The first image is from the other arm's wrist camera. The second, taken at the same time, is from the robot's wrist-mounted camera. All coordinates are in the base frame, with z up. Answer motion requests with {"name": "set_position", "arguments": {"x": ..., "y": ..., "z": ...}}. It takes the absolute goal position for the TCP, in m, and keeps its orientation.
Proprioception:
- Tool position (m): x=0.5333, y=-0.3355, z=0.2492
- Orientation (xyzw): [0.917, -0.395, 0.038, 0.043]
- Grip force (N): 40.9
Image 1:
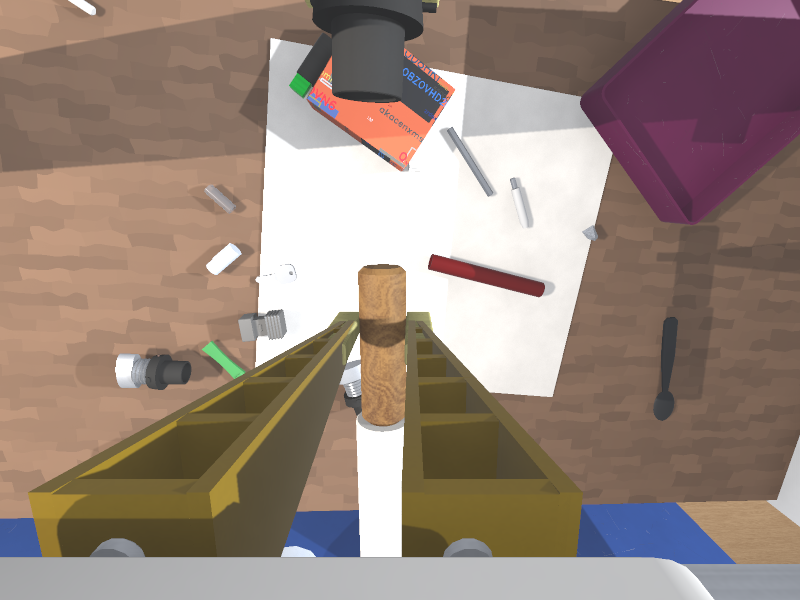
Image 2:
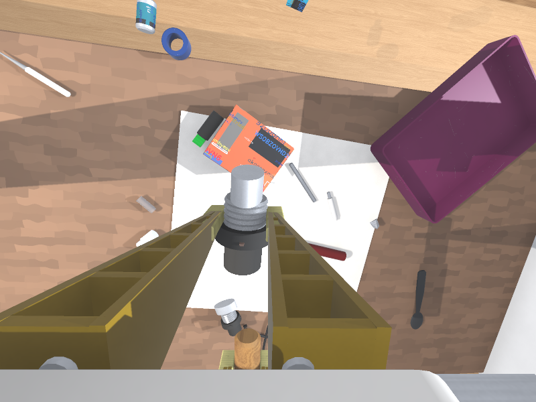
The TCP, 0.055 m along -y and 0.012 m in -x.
{"name": "set_position", "arguments": {"x": 0.5213, "y": -0.3905, "z": 0.2492}}
